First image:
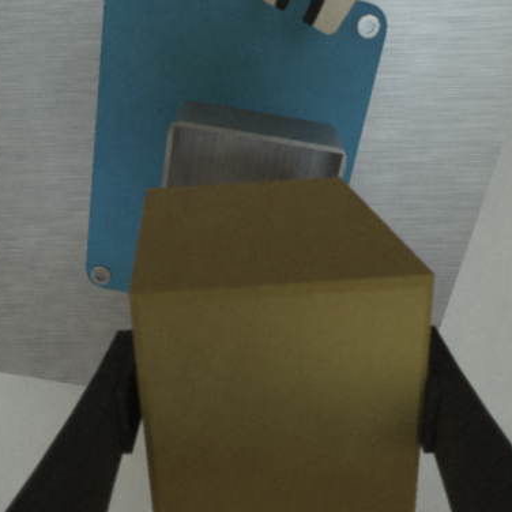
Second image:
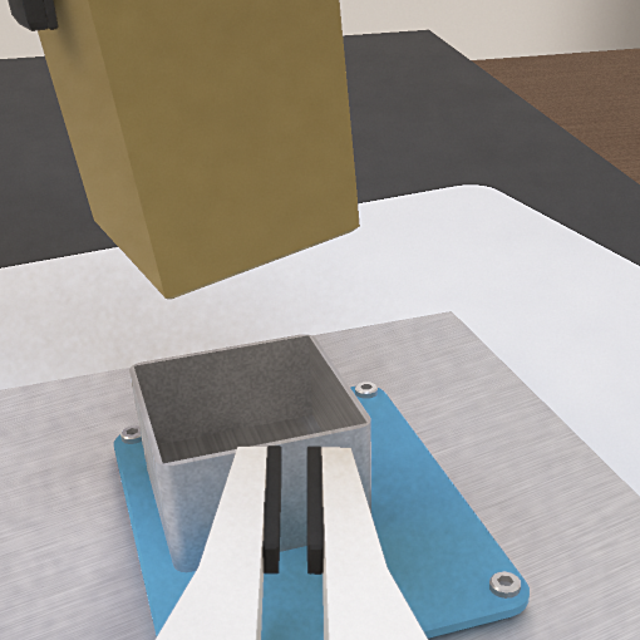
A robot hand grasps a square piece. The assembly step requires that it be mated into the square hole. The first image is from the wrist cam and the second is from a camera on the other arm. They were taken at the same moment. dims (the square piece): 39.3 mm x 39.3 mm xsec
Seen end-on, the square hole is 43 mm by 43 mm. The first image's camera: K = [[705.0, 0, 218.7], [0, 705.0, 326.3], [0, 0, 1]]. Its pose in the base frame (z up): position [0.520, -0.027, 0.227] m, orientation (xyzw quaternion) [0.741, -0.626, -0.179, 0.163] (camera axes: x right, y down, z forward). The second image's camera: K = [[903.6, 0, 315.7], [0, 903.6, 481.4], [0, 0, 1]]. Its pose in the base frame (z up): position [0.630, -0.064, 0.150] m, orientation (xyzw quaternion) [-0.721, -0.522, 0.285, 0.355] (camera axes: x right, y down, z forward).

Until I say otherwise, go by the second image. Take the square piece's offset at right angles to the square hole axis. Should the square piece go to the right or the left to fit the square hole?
It should go to the right.
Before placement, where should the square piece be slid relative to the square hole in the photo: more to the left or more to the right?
It should be slid more to the right.
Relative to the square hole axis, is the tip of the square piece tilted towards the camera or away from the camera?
Away
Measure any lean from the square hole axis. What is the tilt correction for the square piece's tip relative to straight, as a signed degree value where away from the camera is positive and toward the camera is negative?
-6°
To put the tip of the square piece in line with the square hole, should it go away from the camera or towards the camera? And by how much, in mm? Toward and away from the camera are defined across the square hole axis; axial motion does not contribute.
2 mm away
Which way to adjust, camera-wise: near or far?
Far.
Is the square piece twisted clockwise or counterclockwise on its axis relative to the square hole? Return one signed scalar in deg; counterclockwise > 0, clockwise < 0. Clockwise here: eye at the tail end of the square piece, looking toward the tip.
12
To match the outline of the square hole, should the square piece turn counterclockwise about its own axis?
No
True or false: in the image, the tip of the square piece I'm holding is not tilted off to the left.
True
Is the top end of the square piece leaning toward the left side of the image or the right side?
Left side
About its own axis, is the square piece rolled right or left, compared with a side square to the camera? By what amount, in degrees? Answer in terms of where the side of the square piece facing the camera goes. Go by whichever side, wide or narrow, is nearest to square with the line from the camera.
19° right
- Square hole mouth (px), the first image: (244, 220)
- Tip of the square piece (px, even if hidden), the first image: (246, 272)
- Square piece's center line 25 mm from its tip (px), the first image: (258, 318)
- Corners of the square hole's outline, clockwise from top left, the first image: (174, 125), (343, 153), (307, 305), (155, 280)
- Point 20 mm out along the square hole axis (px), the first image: (241, 248)
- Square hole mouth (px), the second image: (243, 392)
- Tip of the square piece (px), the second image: (222, 228)
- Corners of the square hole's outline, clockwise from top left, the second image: (133, 366), (308, 335), (367, 423), (162, 463)
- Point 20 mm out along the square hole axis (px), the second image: (235, 309)
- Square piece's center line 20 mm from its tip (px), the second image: (201, 126)
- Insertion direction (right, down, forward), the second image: [0.04, 0.81, 0.59]
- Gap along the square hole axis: 38 mm
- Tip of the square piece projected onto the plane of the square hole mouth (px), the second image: (239, 397)
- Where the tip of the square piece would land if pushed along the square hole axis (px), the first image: (250, 214)
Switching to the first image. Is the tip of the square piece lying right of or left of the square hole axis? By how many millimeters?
1 mm right
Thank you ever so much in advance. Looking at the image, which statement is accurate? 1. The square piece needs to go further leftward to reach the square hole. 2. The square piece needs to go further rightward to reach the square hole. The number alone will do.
1
